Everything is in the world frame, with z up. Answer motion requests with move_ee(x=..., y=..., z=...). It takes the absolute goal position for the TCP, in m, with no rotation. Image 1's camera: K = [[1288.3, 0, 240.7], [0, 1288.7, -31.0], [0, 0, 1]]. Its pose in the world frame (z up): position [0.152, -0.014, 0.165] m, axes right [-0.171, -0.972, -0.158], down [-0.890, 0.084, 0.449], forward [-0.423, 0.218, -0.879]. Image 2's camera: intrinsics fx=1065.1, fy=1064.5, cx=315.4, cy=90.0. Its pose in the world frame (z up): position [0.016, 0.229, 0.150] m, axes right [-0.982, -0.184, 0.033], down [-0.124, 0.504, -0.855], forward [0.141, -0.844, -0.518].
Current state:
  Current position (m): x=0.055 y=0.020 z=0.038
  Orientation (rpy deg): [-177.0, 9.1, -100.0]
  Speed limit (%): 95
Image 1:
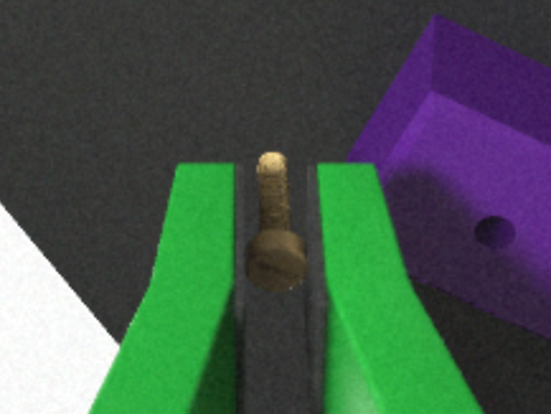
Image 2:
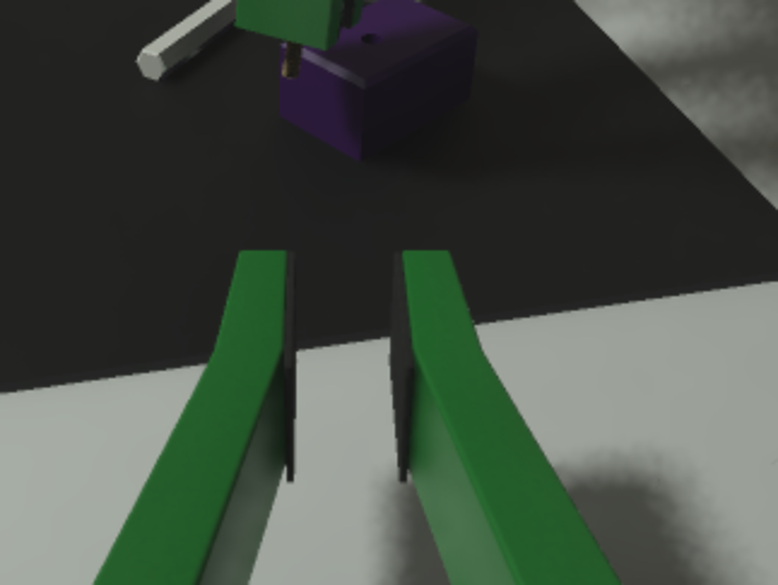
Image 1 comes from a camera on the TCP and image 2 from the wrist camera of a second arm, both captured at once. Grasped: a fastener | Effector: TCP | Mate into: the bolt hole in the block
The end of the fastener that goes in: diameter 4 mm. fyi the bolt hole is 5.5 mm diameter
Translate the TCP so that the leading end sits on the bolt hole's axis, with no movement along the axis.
move_ee(x=0.040, y=-0.008, z=0.038)

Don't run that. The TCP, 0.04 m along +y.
move_ee(x=0.055, y=0.060, z=0.038)

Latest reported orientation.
[-177.0, 9.1, -100.0]
